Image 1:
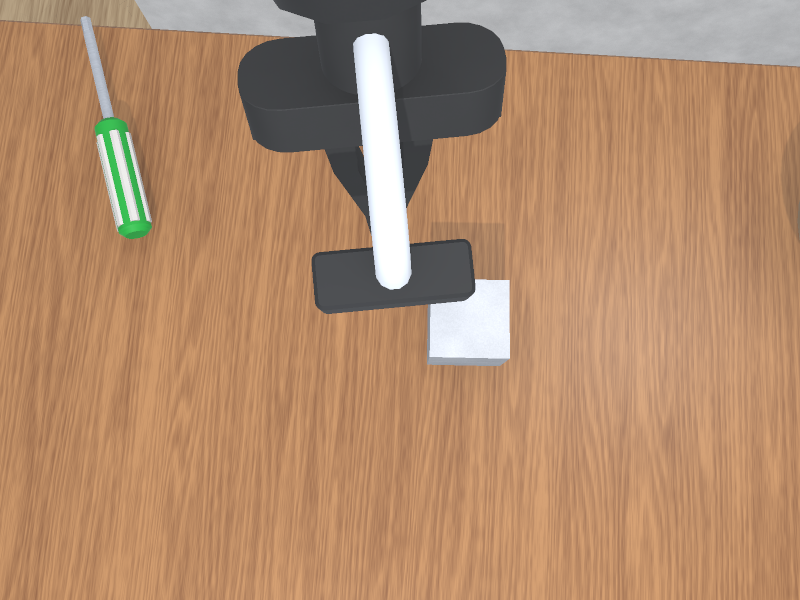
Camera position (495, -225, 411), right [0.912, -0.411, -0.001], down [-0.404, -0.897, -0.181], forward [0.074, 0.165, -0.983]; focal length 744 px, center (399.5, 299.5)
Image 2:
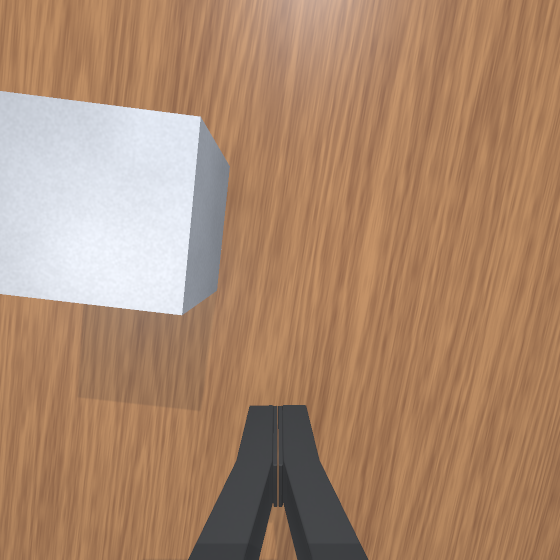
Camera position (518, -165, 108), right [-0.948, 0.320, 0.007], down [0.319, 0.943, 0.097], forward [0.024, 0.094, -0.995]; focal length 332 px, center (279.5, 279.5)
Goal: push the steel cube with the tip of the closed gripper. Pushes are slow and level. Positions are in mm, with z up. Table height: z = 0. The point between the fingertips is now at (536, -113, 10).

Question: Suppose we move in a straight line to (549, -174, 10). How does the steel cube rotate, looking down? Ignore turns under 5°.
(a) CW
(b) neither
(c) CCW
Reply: c
